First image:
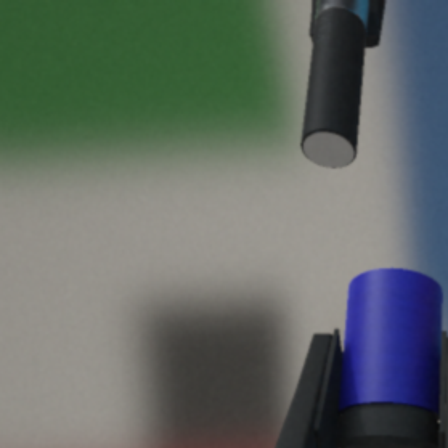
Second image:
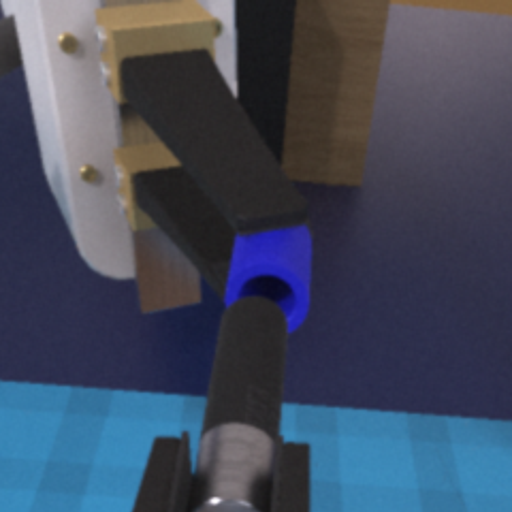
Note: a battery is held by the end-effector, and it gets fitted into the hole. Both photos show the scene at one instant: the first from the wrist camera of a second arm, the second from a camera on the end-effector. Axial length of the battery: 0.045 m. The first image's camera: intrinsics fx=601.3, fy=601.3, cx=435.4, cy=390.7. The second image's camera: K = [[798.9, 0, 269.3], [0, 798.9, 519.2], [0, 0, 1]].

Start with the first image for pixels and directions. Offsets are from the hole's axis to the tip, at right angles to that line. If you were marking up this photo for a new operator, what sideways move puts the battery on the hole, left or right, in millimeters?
Right, 14 mm
